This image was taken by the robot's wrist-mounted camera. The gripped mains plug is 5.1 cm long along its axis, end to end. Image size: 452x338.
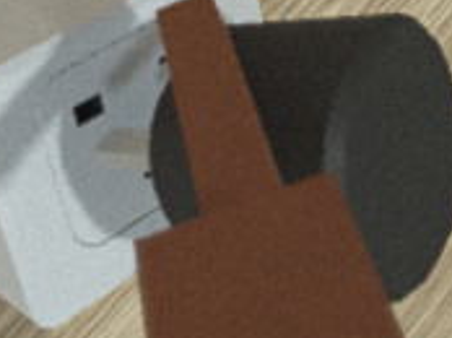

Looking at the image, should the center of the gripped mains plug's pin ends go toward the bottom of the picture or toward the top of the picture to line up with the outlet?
Up
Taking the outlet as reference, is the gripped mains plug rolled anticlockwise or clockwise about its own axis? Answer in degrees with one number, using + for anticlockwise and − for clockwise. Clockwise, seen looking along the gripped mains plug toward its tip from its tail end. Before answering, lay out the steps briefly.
Across its tip, its midline runs from (131, 100) to (180, 188)
Matched to the outlet, that would run from (138, 93) to (173, 196)
So it's rolled about 13° anticlockwise
Final answer: 13
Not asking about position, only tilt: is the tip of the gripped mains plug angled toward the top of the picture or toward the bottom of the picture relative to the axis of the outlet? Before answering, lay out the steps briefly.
Tip at (156, 146)
50 mm back along its center line: (408, 159)
If it were straight, that would be at (371, 234)
The difference has a component of 84.2 px toward the top of the picture
At about 6.62 px/mm, that's 84.2 / 6.62 = 12.7 mm
Its tail end leans asin(12.7 / 50) = 15° that way, so its tip points toward the bottom of the picture
Final answer: Down
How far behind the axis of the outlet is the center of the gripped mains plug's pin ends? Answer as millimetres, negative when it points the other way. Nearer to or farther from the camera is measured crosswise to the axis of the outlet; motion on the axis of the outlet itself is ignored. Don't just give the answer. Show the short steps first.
Tip at (156, 146), outlet at (142, 126)
Gap along the axis ≈ 9.6 mm
Pushed straight in, it lands at (126, 133)
Its miss has a component of 12.0 px toward the viewer
Scale that way ≈ 3.69 px/mm
Offset = 12.0 / 3.69 = 3.3 mm
Final answer: -3.3
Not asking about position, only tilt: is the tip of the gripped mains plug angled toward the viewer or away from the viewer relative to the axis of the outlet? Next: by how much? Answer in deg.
Toward, 5°
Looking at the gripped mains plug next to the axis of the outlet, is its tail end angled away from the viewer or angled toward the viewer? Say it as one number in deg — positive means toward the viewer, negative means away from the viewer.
-5
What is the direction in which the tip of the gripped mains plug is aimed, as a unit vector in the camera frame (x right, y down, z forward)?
[-0.68, -0.03, 0.74]
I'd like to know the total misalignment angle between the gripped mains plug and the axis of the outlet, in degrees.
16°
